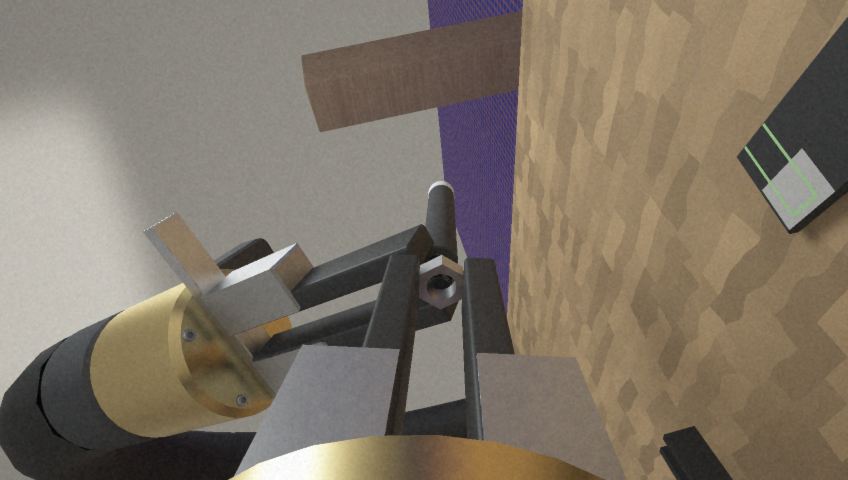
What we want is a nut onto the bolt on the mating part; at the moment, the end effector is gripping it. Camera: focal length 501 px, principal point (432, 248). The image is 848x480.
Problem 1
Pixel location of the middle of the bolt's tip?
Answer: (439, 288)
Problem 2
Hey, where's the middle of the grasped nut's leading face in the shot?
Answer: (440, 276)
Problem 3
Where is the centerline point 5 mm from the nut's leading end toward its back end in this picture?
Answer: (441, 284)
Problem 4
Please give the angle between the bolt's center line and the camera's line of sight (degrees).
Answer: 26 deg
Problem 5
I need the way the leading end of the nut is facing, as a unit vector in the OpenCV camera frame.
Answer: [0.00, -0.39, 0.92]
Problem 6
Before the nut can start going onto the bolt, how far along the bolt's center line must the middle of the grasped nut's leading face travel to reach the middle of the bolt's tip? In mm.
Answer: 1.8 mm
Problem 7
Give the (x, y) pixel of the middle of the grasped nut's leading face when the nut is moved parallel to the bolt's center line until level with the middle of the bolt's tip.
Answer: (440, 274)
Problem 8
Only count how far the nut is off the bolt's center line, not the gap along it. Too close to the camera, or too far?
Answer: Too close.
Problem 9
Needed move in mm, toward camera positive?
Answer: -5.0 mm
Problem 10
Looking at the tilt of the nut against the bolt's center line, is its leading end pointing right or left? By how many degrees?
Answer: Left, 1 deg
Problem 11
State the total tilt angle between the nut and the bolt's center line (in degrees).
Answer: 2 deg
